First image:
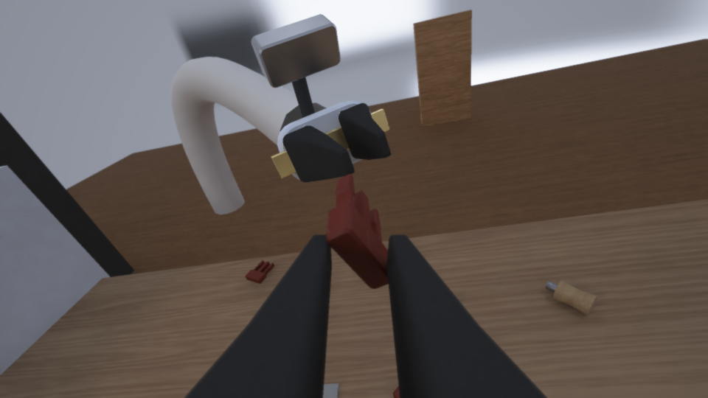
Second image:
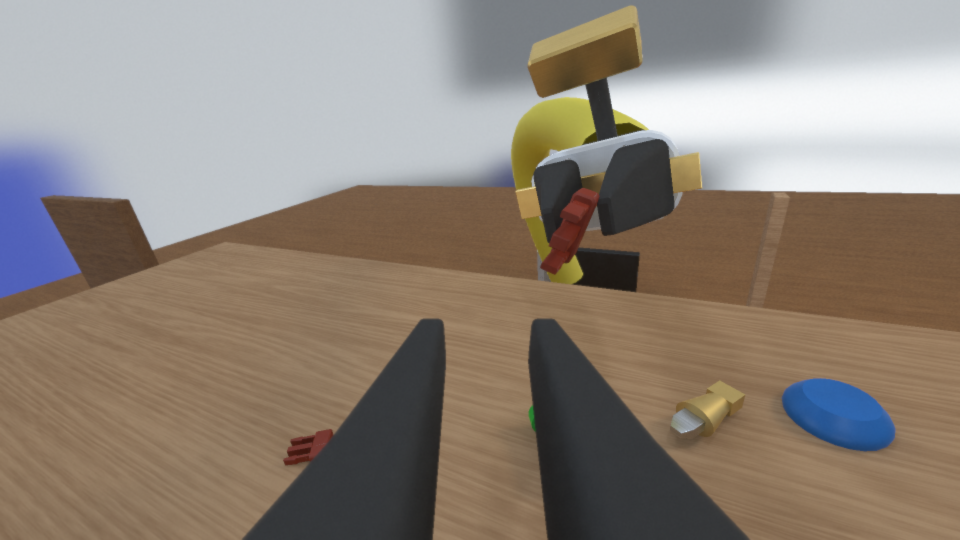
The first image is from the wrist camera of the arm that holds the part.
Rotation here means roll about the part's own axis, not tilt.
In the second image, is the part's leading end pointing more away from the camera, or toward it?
toward
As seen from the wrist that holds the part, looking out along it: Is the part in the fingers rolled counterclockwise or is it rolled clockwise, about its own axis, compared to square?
counterclockwise
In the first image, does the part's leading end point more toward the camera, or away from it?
away
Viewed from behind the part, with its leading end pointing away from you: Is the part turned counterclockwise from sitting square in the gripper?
yes
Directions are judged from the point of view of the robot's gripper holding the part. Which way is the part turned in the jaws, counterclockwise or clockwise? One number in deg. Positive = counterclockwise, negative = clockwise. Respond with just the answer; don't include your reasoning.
31
